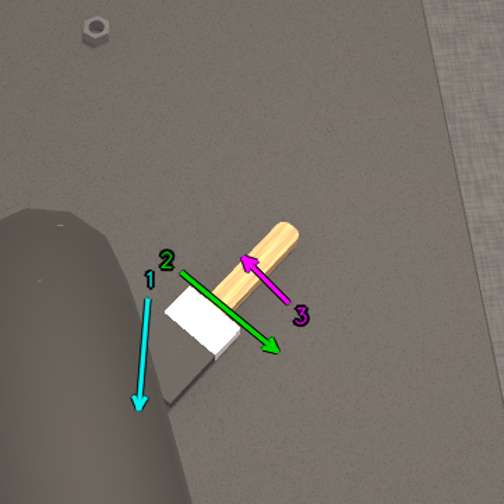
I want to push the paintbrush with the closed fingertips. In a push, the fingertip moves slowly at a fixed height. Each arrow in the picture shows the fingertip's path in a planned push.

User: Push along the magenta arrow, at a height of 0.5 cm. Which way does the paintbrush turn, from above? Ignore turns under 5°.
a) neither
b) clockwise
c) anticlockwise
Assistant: c
